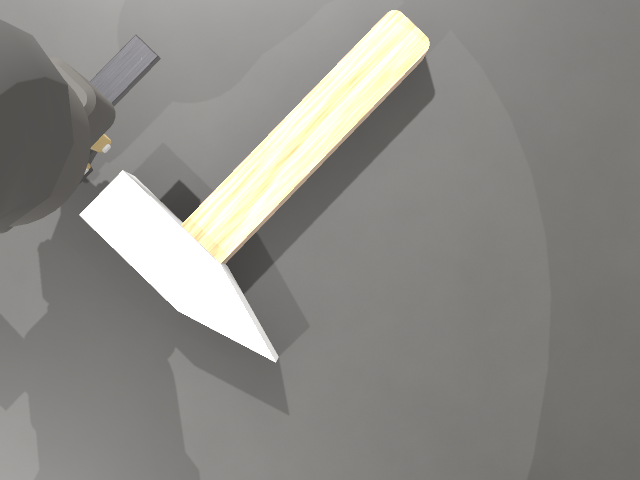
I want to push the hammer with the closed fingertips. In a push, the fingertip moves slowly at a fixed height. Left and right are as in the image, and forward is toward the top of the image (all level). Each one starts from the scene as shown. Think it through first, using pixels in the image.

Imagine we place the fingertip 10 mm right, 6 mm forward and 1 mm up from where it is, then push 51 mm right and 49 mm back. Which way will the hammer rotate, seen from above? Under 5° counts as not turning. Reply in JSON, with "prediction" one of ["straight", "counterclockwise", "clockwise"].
Center of mass: (186, 251)
Path: (91, 157) to (195, 258)
Looking along the push, its line passes 1 mm left of the center of mass.
That leaves almost no lever to turn it.
Answer: {"prediction": "straight"}

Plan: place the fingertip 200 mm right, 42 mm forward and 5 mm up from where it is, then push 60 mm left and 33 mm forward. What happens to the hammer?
Center of mass: (186, 251)
Path: (482, 81) to (360, 14)
Looking along the push, its line passes 142 mm right of the center of mass.
Pushing on the right turns it counterclockwise.
Answer: It slides, and turns counterclockwise by about 20° (seen from above).
